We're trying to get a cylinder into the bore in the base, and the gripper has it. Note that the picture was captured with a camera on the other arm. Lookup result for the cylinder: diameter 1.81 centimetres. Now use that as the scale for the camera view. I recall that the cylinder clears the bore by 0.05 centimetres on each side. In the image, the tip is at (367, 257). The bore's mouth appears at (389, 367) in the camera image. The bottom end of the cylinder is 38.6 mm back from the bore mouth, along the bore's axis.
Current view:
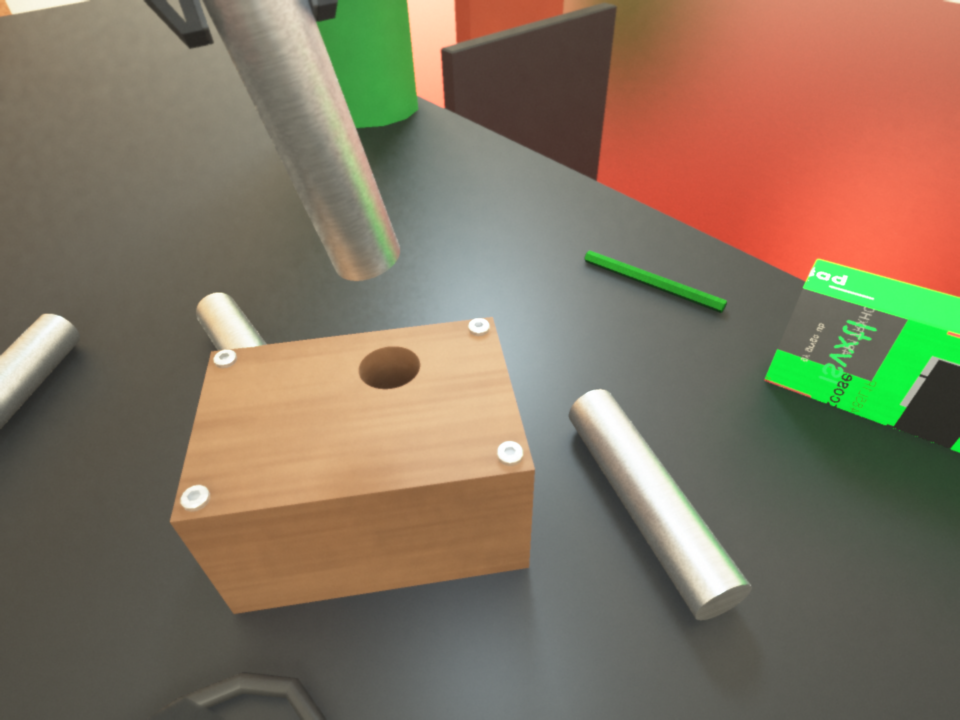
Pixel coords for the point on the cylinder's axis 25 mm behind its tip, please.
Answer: (332, 176)
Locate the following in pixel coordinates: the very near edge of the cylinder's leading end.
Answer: (371, 278)
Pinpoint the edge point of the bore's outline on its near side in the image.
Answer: (393, 388)
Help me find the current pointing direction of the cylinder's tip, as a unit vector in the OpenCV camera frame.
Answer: [0.20, 0.63, 0.75]
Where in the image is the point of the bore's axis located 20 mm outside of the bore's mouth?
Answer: (380, 316)
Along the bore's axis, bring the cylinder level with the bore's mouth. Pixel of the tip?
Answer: (386, 362)
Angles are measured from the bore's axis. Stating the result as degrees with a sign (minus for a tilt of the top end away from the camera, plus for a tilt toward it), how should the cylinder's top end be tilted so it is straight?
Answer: -4°
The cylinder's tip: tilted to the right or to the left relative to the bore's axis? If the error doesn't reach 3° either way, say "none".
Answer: right
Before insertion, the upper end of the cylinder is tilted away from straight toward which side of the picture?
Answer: Left
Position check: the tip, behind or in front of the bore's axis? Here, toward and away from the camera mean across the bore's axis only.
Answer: behind
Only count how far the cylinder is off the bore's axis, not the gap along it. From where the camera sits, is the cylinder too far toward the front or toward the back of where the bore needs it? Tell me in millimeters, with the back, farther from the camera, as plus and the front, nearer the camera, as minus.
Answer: +2.4 mm
